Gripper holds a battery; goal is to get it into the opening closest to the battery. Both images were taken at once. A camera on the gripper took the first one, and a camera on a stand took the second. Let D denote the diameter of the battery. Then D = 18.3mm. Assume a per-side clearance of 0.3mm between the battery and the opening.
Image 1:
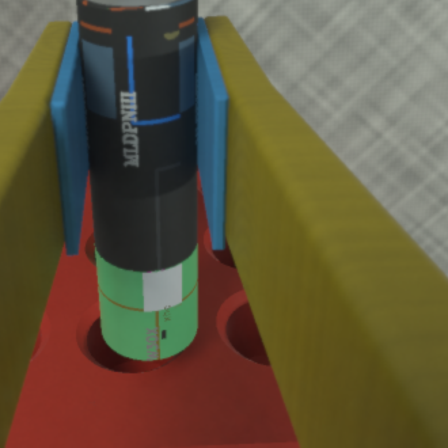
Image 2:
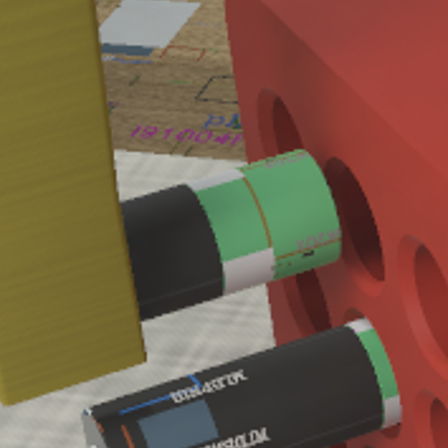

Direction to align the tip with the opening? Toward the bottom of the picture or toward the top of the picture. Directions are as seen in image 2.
down

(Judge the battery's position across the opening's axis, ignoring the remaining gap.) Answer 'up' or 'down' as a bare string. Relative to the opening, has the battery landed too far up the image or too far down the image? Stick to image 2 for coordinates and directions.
up
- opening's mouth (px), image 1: (133, 329)
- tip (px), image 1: (149, 325)
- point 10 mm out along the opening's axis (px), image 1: (131, 289)
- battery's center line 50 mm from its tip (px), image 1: (140, 83)
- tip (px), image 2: (318, 205)
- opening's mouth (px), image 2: (353, 227)
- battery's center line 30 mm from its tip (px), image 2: (139, 259)
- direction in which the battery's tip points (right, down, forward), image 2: [0.87, -0.33, 0.35]
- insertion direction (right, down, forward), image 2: [0.87, -0.33, 0.35]
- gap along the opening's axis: 4.1 mm
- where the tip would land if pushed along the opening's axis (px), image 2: (342, 198)
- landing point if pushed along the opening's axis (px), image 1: (150, 342)
